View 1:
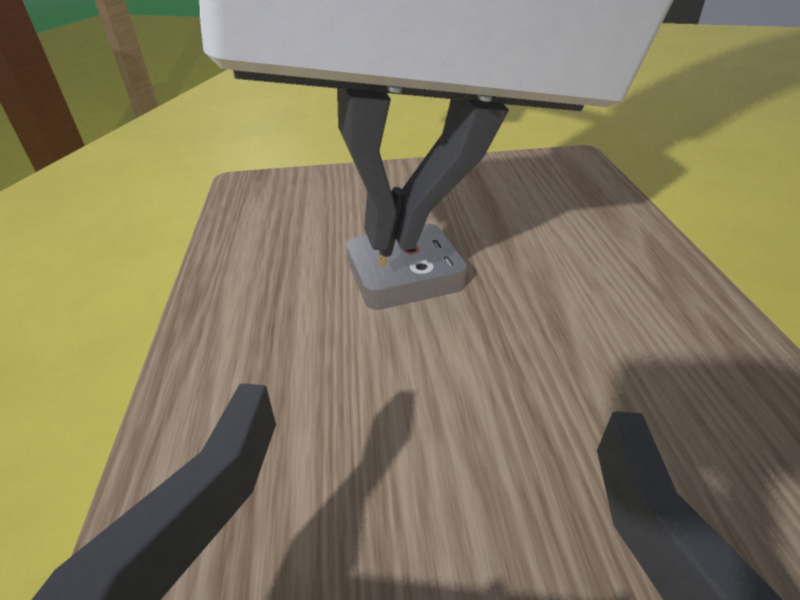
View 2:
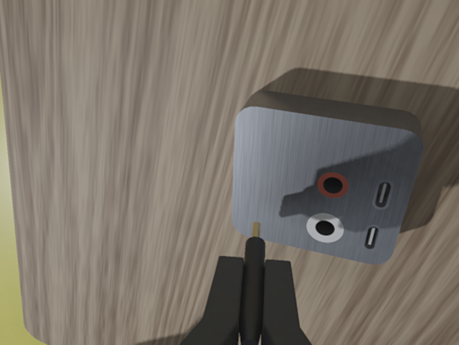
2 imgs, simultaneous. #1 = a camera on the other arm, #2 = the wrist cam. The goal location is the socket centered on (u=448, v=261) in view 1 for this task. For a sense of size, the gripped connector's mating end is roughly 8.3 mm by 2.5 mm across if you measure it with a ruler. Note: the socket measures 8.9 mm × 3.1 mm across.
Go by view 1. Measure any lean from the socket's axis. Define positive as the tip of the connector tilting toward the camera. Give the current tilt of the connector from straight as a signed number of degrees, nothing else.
-2
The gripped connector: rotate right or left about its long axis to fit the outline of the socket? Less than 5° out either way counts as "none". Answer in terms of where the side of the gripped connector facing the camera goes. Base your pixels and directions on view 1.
none
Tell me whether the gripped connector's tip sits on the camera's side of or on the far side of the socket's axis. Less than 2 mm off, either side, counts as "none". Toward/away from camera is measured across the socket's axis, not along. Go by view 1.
Camera's side
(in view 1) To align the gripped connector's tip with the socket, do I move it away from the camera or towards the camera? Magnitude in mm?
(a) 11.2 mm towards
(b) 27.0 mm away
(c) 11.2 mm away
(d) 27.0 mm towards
c
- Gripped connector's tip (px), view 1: (381, 262)
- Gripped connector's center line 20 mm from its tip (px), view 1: (389, 227)
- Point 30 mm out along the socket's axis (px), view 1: (450, 207)
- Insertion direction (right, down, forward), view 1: [0.03, 0.77, 0.63]
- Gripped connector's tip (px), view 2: (256, 230)
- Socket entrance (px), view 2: (371, 238)
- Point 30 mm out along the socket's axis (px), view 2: (365, 313)
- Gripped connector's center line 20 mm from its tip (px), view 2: (253, 283)
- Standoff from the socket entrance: 7.9 mm
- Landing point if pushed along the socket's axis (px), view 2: (262, 215)
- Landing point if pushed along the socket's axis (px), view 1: (382, 275)
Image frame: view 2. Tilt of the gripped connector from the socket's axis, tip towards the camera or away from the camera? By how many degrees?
6° towards
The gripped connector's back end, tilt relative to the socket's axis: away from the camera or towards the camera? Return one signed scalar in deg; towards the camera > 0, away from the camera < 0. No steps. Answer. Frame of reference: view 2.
-6
